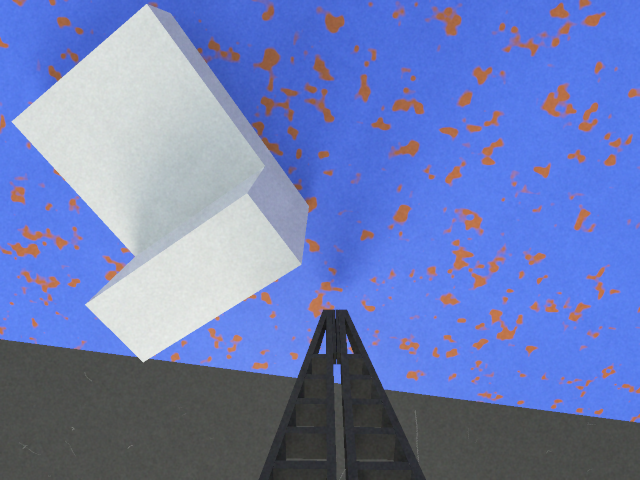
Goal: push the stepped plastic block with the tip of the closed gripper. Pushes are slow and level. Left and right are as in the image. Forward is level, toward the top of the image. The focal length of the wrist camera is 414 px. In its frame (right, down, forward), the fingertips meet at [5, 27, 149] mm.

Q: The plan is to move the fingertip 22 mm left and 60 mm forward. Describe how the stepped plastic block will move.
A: It slides, and turns counterclockwise by about 40° (seen from above).

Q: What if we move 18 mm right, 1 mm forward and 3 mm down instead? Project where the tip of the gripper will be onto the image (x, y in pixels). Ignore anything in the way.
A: [383, 308]
